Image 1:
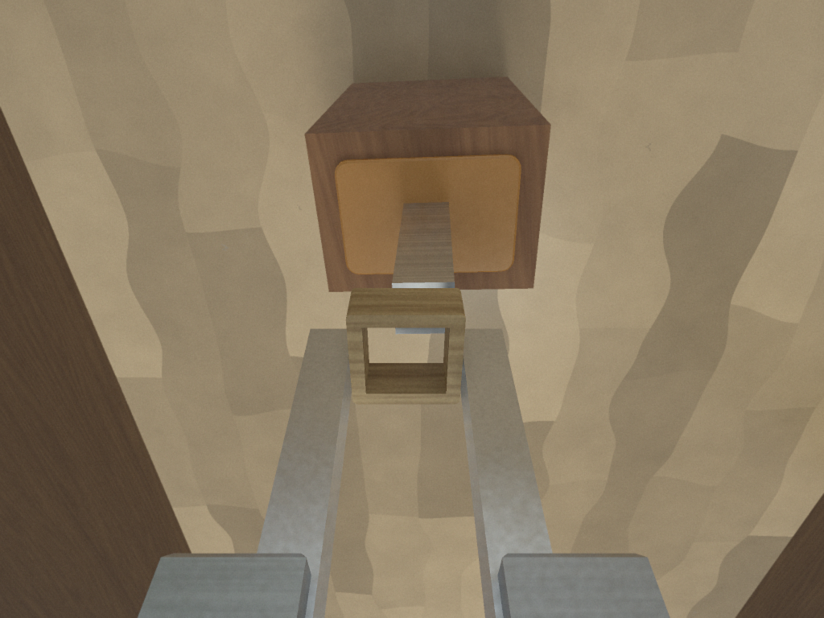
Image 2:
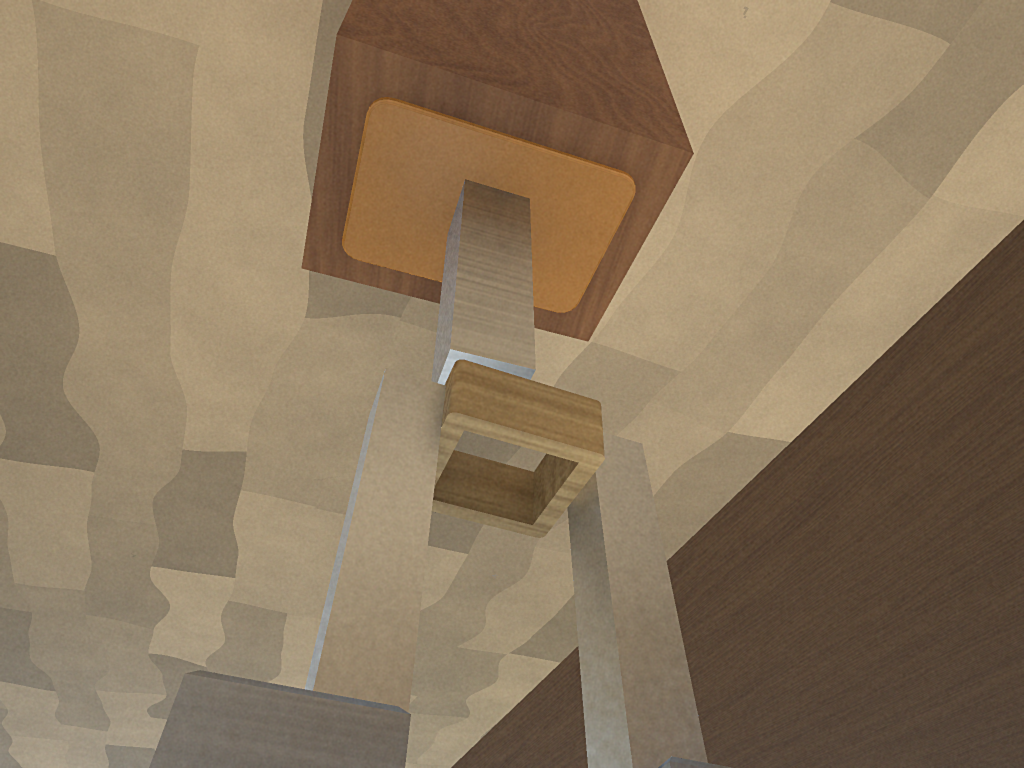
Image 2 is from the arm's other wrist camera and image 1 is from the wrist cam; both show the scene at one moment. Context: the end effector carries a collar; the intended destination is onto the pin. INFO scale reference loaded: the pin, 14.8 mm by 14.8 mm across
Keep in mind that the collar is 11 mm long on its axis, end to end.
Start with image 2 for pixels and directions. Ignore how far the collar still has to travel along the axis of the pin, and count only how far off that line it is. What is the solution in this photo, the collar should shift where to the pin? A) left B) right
A
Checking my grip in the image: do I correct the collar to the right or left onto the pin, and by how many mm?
Left, 4.1 mm
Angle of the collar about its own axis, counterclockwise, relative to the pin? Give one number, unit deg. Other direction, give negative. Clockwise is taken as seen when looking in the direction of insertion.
-3
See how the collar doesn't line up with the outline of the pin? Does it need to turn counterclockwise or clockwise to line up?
counterclockwise
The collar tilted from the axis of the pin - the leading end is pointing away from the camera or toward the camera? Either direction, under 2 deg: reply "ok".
ok
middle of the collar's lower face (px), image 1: (406, 332)
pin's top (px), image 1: (424, 309)
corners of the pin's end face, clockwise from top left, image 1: (391, 283), (454, 282), (454, 333), (395, 334)
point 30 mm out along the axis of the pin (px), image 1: (421, 392)
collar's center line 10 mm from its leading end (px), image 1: (406, 359)
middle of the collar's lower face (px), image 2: (504, 427)
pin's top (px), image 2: (480, 388)
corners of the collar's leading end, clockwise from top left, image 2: (457, 356), (603, 400), (543, 486), (413, 451)
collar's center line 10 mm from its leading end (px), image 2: (501, 475)
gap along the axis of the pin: 8.4 mm
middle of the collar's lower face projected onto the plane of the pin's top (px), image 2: (504, 390)
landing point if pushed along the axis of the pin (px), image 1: (407, 312)
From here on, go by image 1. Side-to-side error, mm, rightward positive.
-3.9 mm
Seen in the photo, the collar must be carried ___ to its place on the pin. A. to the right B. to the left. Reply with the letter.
A
